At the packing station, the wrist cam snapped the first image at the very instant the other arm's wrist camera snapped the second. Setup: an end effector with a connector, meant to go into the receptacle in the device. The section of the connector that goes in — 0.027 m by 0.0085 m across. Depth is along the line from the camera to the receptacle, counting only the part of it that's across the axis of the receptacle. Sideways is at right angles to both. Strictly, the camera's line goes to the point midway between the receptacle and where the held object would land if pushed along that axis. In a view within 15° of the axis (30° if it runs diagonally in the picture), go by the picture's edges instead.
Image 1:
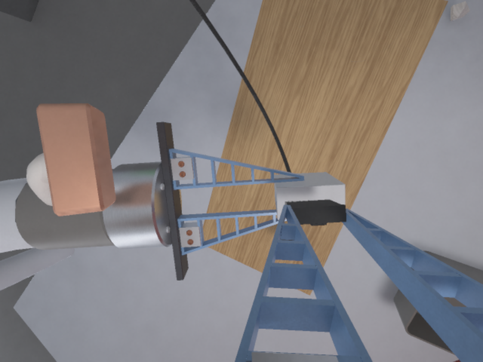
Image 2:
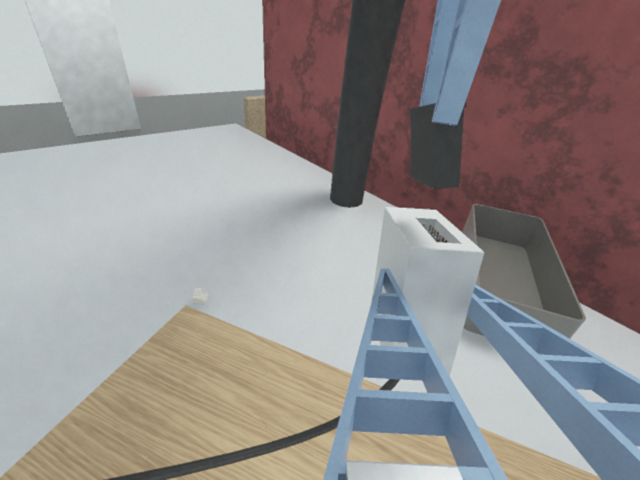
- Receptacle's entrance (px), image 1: (304, 206)
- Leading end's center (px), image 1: (308, 207)
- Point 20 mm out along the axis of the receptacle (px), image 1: (309, 216)
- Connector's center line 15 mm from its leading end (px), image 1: (313, 211)
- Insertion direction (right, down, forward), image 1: [0.10, -0.19, 0.98]
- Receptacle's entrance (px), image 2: (436, 229)
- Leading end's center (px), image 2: (432, 182)
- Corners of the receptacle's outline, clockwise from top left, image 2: (415, 217), (436, 218), (462, 243), (436, 242)
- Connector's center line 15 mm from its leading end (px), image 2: (433, 139)
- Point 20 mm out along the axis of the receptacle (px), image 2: (447, 178)
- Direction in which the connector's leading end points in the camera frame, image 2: [0.08, 0.94, 0.32]
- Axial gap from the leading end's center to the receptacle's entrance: 18.2 mm
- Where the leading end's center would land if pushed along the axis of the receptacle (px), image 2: (423, 228)
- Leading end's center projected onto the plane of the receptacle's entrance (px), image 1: (303, 199)
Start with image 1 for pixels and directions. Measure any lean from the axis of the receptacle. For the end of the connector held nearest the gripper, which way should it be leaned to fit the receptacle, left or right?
left
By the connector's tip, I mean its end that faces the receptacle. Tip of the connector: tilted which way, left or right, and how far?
6° to the left
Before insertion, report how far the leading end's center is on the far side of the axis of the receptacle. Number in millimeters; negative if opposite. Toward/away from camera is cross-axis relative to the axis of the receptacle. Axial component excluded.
-4.9
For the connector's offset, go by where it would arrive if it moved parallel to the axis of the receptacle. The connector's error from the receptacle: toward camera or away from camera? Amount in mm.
Toward camera, 4.9 mm.
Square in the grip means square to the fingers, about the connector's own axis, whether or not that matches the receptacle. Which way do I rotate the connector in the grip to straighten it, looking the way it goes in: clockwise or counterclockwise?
clockwise
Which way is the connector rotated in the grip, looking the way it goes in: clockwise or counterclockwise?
counterclockwise
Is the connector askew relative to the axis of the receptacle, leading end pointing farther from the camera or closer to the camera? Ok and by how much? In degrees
6° farther
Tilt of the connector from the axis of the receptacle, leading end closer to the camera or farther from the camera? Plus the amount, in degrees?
6° farther
